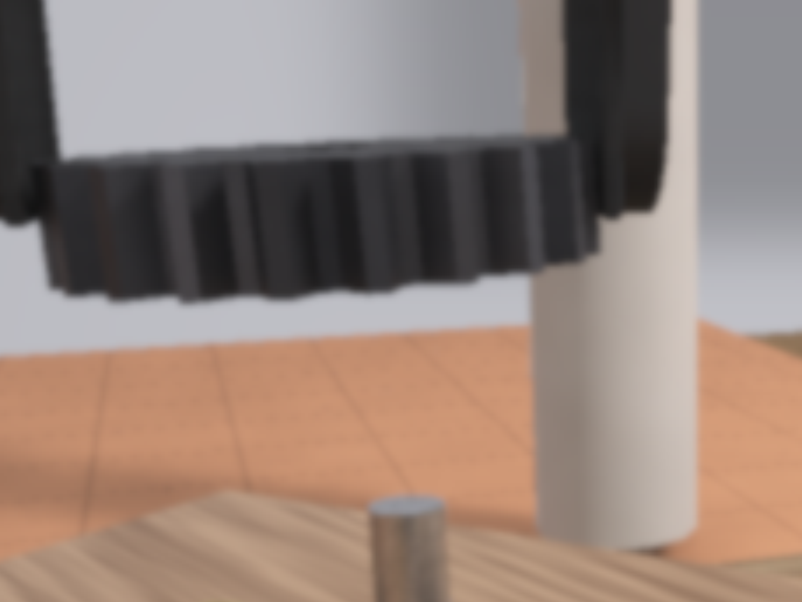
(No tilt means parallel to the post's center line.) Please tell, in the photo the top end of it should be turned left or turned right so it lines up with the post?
right
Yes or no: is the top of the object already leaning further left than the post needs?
yes
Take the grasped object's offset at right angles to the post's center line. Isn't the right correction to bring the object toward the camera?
Yes
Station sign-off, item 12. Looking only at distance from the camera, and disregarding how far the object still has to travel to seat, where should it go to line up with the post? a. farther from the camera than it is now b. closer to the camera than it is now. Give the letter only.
b
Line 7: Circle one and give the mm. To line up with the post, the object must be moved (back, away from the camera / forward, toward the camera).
Forward, toward the camera, 2 mm
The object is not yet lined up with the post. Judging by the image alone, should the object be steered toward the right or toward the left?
Toward the right
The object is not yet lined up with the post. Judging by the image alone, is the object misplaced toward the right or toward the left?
Toward the left
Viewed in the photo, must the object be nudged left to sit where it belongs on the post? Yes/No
No
